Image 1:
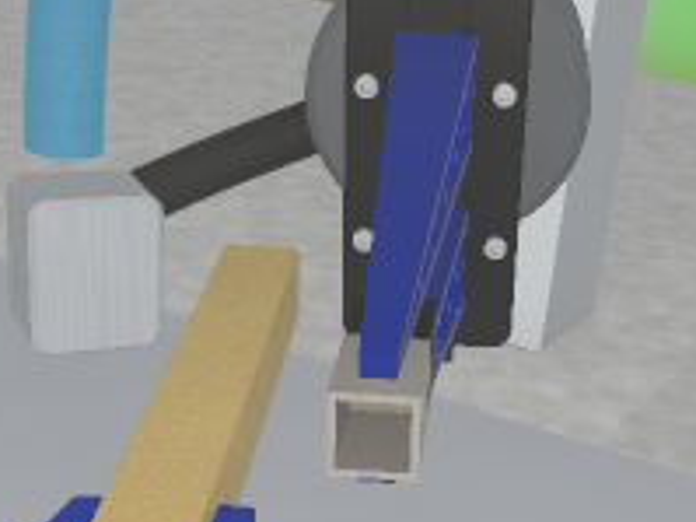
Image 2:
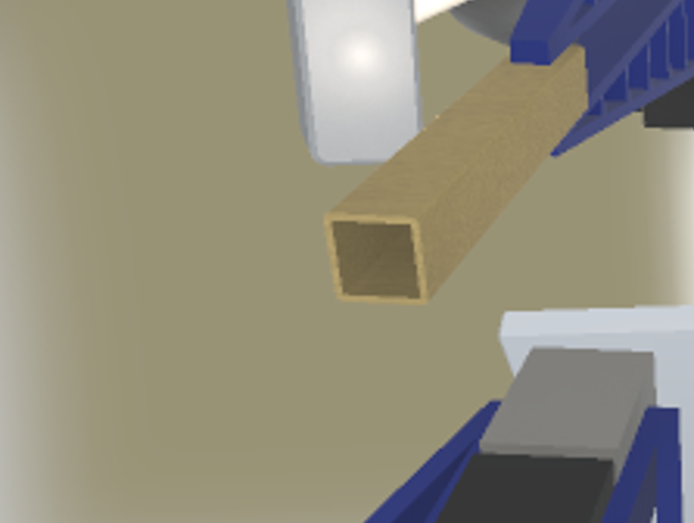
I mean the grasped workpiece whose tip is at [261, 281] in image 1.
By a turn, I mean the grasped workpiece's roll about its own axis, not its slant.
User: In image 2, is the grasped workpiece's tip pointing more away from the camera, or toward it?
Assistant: Toward
